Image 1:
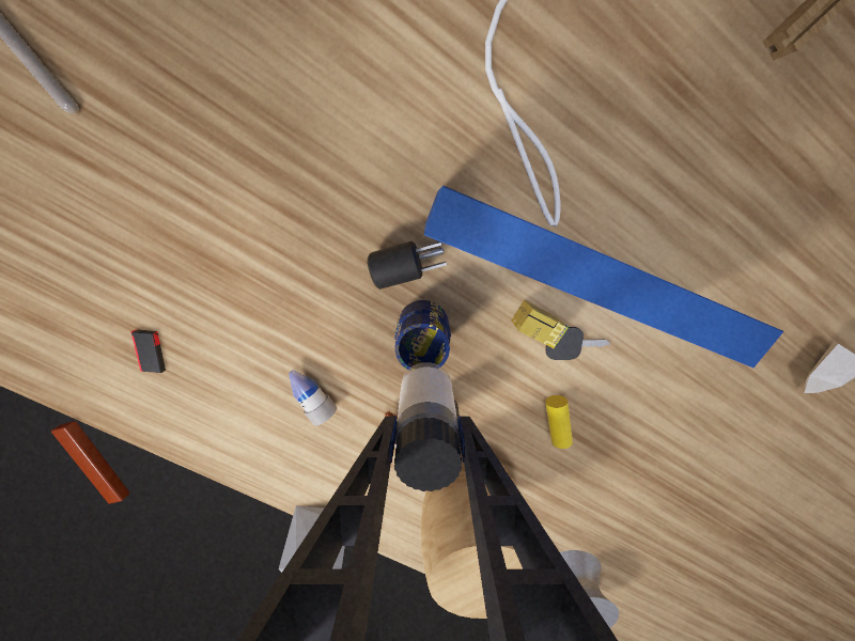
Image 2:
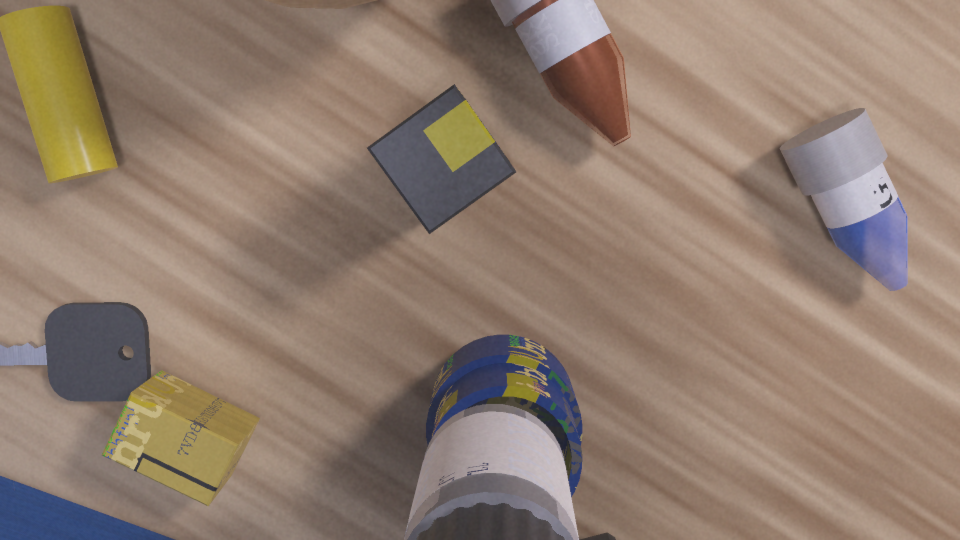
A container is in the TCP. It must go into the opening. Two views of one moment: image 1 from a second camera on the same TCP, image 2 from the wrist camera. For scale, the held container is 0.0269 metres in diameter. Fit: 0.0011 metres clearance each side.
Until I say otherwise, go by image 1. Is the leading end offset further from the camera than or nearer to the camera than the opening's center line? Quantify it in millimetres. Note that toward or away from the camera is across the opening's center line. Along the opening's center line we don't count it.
7.8 mm further

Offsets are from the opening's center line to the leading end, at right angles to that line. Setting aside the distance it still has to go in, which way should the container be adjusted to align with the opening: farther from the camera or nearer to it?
Nearer

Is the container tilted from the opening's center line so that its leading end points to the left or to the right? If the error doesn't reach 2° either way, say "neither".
neither

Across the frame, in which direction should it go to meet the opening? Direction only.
left

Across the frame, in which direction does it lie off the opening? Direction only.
right

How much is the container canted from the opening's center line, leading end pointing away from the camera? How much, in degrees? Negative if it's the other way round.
0
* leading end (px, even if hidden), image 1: (426, 382)
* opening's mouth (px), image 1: (422, 349)
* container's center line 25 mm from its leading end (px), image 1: (427, 410)
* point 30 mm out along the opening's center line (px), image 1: (421, 373)
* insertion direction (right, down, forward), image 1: [0.00, -0.34, 0.94]
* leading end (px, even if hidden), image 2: (494, 469)
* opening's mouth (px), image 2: (505, 460)
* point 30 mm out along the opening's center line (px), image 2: (507, 516)
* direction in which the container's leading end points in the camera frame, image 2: [0.01, -0.14, 0.99]
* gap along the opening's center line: 26.3 mm
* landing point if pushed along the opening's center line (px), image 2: (493, 426)
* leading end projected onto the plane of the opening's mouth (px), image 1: (426, 360)
